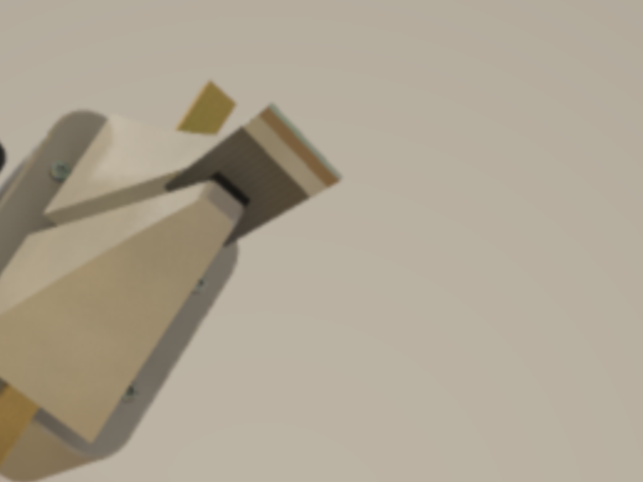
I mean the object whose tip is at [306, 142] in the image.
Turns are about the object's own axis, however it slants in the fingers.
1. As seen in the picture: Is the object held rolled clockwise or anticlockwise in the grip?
Clockwise
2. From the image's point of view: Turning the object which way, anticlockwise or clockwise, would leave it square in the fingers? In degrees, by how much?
4.8° anticlockwise
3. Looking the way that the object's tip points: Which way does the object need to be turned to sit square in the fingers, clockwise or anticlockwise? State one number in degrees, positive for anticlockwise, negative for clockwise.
-4.8
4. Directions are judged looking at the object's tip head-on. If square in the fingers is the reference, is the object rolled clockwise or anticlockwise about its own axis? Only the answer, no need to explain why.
Clockwise
